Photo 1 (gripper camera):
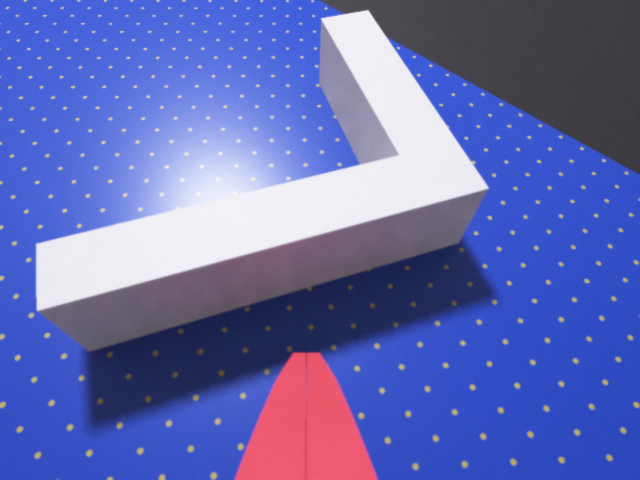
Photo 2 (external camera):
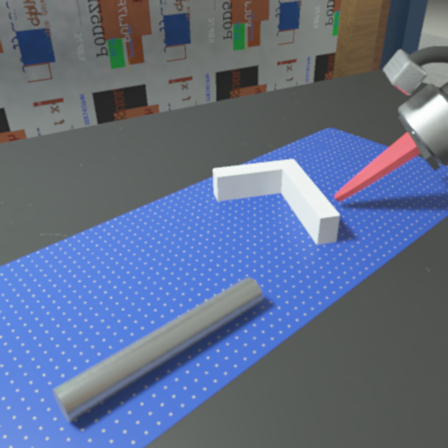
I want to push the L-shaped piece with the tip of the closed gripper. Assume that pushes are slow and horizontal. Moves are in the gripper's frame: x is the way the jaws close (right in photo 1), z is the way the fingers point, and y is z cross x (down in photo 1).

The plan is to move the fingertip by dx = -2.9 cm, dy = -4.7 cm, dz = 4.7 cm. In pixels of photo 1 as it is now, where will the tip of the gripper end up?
(223, 173)

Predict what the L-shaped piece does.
It slides, and turns clockwise by about 35° (seen from above).

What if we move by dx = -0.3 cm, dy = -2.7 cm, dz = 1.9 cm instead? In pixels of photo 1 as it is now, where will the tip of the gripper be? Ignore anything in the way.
(296, 249)
